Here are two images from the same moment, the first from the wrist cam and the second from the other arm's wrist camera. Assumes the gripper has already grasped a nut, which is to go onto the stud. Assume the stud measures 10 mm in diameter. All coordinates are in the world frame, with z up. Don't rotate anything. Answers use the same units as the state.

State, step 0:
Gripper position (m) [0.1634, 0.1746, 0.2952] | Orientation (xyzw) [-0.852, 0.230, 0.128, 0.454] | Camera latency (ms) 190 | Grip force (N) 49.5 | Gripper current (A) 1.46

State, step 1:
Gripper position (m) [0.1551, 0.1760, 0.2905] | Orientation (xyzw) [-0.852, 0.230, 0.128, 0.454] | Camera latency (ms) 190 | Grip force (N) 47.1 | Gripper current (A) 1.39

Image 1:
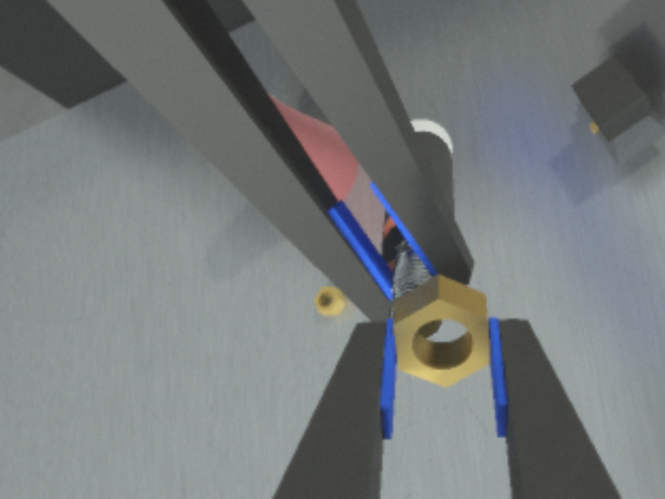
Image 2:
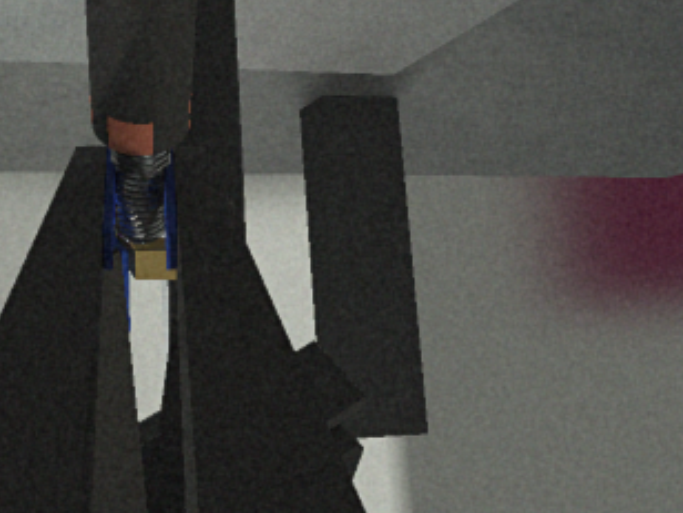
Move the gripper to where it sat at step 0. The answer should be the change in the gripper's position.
[0.0083, -0.0014, 0.0047]

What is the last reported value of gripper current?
1.39 A

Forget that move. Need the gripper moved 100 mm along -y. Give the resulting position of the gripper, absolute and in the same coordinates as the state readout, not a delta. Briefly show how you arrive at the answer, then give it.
Now at [0.1551, 0.1760, 0.2905]
Move by [0.0000, -0.1000, 0.0000]
x: 0.1551 + 0.0000 = 0.1551
y: 0.1760 - 0.1000 = 0.0760
z: 0.2905 + 0.0000 = 0.2905
Answer: [0.1551, 0.0760, 0.2905]
